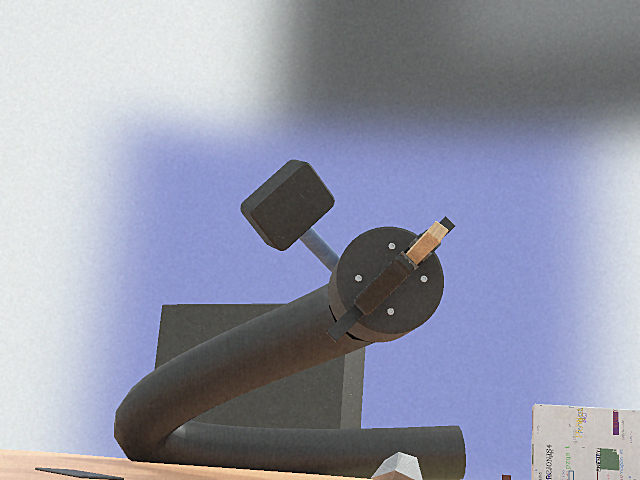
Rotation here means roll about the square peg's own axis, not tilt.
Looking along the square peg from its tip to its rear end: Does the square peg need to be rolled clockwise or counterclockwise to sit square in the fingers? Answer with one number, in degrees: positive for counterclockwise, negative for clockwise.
-9
